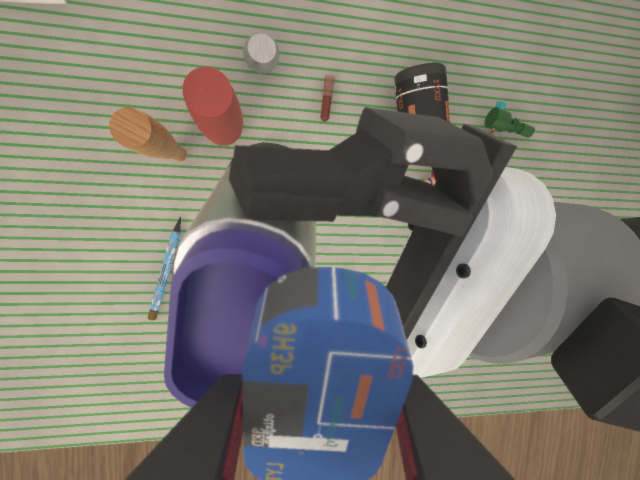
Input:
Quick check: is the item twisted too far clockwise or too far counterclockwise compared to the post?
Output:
counterclockwise
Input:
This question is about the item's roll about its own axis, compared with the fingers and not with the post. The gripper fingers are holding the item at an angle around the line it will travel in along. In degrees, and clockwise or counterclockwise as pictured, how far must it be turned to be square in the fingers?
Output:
5.9 degrees, counterclockwise
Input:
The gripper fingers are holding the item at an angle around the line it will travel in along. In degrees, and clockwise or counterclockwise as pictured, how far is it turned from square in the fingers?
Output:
5.9 degrees, clockwise
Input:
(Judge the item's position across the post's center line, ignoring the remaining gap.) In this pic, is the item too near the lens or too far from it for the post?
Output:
Too far
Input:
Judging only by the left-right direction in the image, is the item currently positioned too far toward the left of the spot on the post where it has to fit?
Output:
No
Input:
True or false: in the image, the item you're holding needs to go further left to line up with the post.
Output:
True
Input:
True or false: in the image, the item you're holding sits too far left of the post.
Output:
False
